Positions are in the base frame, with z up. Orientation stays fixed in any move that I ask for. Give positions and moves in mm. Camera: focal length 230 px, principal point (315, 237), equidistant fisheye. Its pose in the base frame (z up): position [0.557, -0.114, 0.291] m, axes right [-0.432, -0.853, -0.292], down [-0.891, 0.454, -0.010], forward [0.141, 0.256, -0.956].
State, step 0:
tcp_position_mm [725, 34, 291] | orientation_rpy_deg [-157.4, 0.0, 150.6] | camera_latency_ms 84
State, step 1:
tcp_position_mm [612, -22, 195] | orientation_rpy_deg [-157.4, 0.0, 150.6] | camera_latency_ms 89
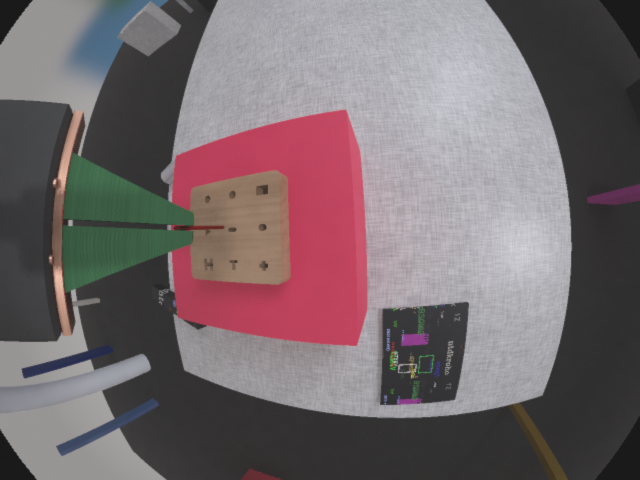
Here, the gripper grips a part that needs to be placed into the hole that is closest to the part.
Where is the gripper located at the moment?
[612, -22, 195]

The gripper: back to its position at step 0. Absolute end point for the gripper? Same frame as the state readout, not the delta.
[725, 34, 291]
